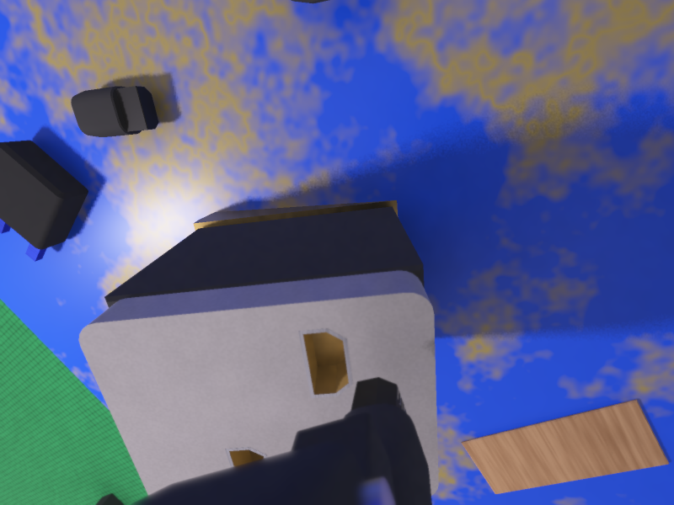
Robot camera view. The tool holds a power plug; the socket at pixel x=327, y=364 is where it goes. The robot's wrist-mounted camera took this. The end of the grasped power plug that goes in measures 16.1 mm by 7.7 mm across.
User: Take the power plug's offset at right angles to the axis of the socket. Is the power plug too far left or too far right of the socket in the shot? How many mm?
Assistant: Right, 12.6 mm
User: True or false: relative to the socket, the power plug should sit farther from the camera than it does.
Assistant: False
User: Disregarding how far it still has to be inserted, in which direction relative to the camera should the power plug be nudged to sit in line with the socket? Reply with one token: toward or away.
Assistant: toward
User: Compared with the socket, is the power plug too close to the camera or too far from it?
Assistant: Too far
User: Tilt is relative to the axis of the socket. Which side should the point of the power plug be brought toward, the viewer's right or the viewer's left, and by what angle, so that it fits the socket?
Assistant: The viewer's left, 9°
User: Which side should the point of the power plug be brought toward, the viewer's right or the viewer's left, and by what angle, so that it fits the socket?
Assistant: The viewer's left, 9°
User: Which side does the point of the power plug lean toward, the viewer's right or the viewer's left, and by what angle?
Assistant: The viewer's right, 9°
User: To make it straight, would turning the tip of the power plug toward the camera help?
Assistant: Yes
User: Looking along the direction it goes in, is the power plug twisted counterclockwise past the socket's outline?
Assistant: Yes.
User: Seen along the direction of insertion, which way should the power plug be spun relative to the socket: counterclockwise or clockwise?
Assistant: It should be spun clockwise.
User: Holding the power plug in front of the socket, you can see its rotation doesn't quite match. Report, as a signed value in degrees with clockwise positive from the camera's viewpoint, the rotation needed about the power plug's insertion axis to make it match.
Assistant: +13 degrees
